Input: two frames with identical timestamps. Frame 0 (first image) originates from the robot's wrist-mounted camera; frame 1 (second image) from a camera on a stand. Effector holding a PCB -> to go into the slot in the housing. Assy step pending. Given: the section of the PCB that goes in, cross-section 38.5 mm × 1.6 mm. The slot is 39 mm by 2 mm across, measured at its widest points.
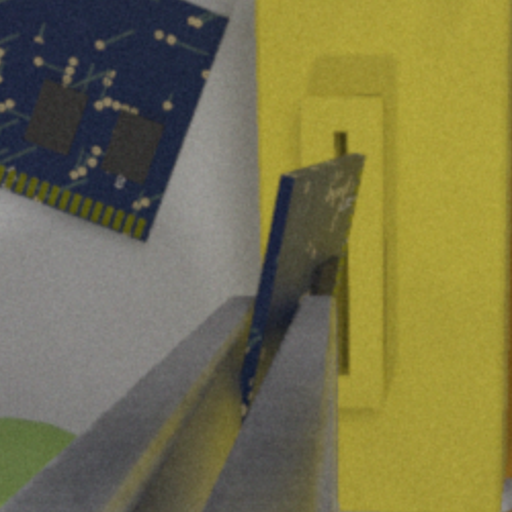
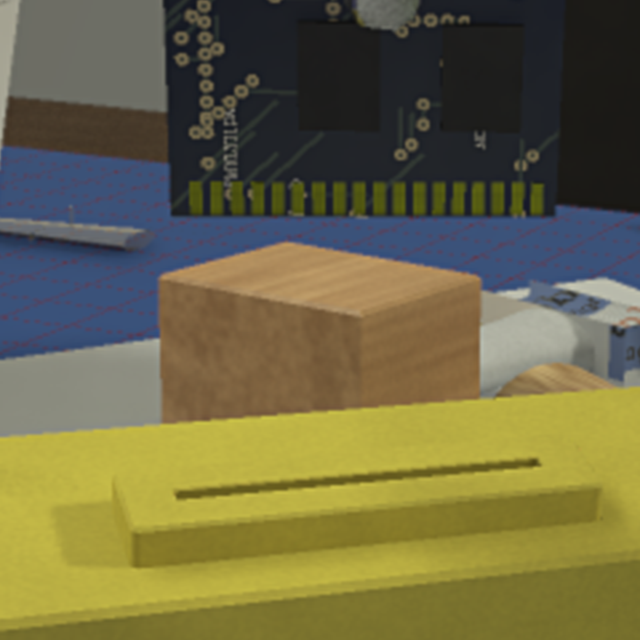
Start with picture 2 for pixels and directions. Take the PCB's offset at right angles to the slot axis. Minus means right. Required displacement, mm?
-0.9 mm
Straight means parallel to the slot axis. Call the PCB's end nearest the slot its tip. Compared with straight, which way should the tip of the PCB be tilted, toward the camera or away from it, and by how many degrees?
Toward the camera, 3°
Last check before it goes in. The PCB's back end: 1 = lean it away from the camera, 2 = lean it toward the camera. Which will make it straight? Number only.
1
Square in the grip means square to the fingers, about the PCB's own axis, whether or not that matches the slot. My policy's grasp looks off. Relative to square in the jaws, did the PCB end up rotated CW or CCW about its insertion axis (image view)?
CW
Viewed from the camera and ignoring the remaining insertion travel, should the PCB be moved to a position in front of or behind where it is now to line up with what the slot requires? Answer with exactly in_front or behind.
in_front
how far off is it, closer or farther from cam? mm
farther, 2.9 mm
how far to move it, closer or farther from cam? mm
closer, 2.9 mm
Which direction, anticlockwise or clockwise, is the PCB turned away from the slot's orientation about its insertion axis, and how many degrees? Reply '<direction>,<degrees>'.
clockwise,12
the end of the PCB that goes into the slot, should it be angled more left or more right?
left
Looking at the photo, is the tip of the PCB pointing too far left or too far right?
It's pointing too far right.
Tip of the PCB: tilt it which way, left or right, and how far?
2° to the left
